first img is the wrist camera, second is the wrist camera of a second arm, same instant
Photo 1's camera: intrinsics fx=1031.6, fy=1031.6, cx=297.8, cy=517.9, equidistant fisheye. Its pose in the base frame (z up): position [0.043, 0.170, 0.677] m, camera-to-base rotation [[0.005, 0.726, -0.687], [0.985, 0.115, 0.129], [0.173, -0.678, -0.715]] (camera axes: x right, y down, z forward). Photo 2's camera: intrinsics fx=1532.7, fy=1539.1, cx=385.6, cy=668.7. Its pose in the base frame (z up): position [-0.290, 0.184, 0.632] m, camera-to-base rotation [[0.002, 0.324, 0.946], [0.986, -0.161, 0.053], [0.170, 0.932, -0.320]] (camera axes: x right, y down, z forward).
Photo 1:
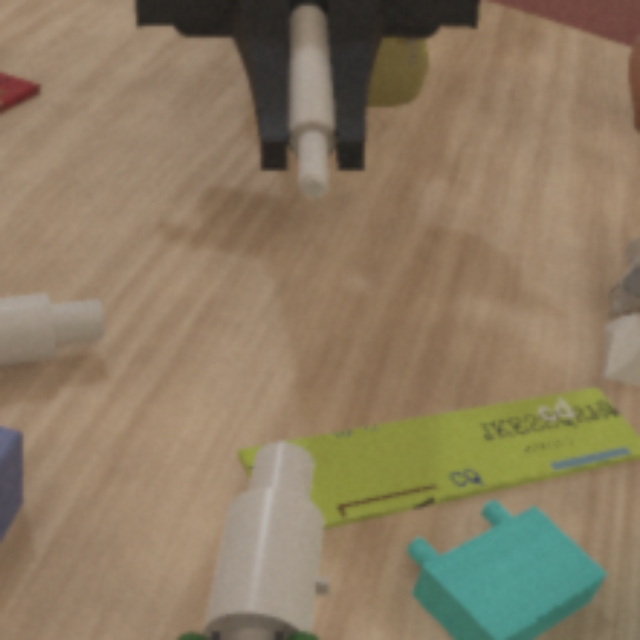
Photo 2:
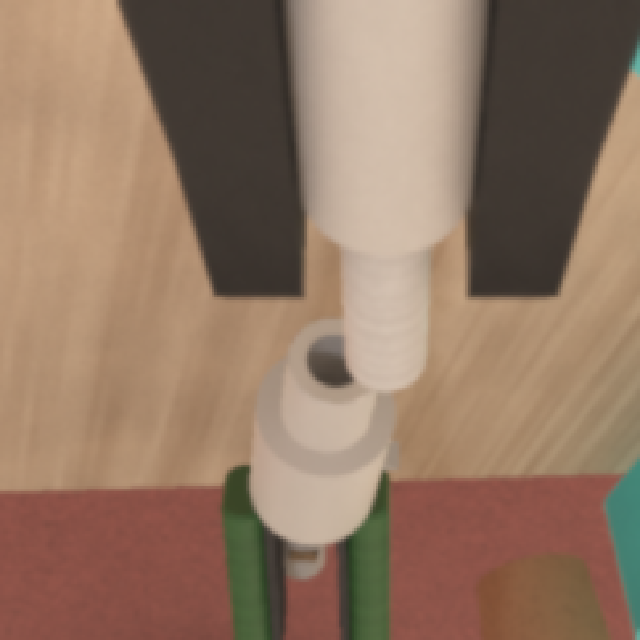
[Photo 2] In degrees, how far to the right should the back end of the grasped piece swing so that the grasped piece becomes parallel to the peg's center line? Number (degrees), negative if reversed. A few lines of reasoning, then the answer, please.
Leading end at (335, 360)
50 mm back along its center line: (310, 497)
If it were straight, that would be at (344, 518)
The difference has a component of 34.1 px to the left
At about 6.21 px/mm, that's 34.1 / 6.21 = 5.5 mm
Its back end leans asin(5.5 / 50) = 6° that way, so its leading end points to the right
=> 6
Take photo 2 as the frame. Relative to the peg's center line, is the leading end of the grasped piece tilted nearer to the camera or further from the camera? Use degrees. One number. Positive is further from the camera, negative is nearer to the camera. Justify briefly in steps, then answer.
Leading end at (335, 360)
50 mm back along its center line: (310, 497)
If it were straight, that would be at (344, 518)
The difference has a component of 20.7 px further from the camera
At about 5.71 px/mm, that's 20.7 / 5.71 = 3.6 mm
Its back end leans asin(3.6 / 50) = 4° that way, so its leading end points nearer to the camera
=> -4
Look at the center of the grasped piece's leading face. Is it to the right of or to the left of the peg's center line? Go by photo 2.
left
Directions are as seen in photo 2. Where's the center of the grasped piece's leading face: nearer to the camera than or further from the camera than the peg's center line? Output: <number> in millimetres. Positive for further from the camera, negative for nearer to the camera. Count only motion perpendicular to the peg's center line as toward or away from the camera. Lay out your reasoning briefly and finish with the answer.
Photo 2: leading end at (335, 360), peg at (386, 362)
Photo 1: leading end at (284, 461), peg at (313, 188)
Let g be the gap along the axis, d the offset away from photo 2's camera, and s the offset to the right in photo 2
s ≈ -5.3 mm
In photo 2 it looks -0.2 mm out along the axis: 0.49 g - 0.87 d - 0.03 s = -0.2
In photo 1 it looks 56.4 mm out along the axis: 0.48 g + 0.87 d + 0.07 s = 56.4
Solving: g = 58.2 mm, d = 33.2 mm
=> 33.2
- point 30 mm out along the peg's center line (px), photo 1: (316, 257)
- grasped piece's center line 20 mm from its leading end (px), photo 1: (272, 536)
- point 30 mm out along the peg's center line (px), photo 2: (386, 505)
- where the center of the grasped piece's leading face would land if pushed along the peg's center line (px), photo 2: (315, 50)
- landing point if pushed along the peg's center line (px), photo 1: (286, 302)
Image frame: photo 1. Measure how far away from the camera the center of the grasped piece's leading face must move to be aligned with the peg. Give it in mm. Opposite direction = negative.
-32.9
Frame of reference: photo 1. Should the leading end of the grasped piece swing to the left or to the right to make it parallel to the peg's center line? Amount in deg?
7° left
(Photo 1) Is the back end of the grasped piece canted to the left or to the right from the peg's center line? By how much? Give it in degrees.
7° left
